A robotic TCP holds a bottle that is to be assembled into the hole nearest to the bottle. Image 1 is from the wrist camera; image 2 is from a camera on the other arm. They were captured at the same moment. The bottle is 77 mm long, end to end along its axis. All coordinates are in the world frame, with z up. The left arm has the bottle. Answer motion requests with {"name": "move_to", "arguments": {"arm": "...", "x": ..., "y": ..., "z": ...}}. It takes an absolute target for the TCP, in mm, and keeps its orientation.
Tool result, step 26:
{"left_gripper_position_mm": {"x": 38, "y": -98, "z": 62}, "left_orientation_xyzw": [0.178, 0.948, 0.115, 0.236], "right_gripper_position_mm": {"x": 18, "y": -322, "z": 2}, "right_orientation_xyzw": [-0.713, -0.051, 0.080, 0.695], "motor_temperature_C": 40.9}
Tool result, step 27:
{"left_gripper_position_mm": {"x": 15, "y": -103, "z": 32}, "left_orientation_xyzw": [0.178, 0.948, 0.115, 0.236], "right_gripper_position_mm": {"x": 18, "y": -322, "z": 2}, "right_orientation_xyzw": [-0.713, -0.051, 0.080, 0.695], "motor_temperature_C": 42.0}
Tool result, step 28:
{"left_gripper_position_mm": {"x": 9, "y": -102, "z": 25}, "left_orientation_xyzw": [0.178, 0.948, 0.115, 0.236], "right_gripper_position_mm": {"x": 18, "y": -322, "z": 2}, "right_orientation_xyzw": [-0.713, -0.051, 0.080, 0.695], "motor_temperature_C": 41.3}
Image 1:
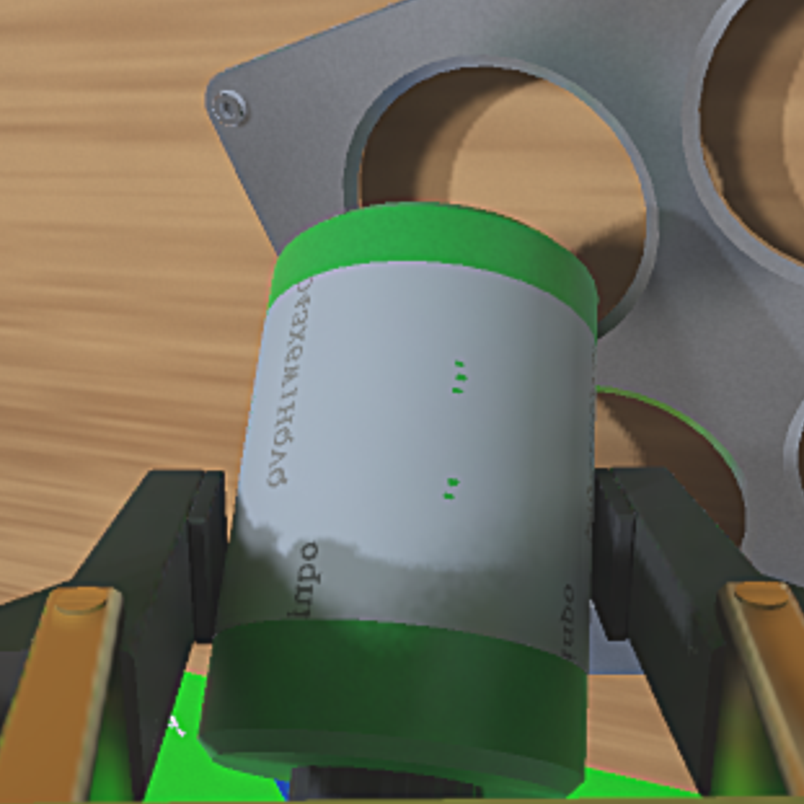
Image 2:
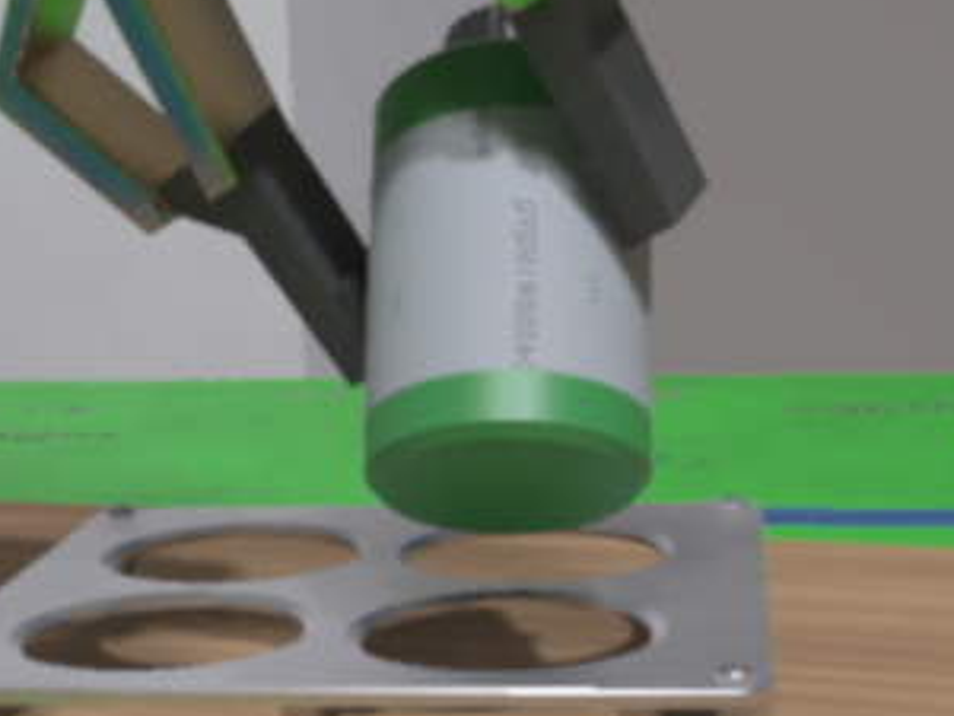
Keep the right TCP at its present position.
{"name": "move_to", "arguments": {"arm": "right", "x": 18, "y": -322, "z": 2}}
